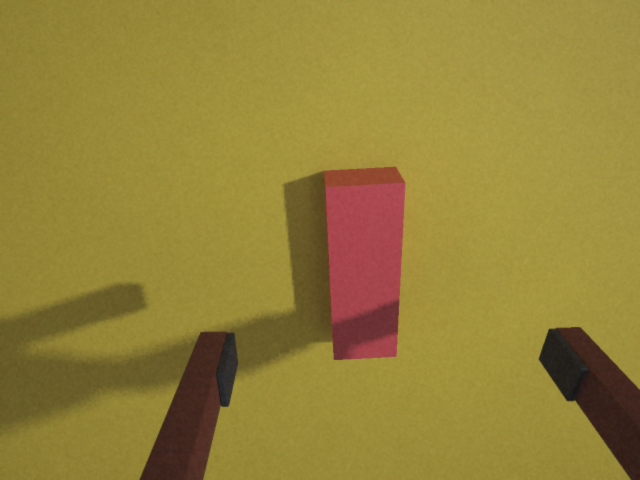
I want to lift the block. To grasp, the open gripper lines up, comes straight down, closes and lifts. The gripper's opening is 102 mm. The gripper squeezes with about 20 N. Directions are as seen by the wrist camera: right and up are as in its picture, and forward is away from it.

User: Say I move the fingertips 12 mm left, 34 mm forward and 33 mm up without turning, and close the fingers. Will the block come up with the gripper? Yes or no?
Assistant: Yes

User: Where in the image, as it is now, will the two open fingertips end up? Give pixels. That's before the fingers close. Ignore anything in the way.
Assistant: (225, 245) and (470, 243)

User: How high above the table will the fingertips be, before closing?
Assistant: 11 mm
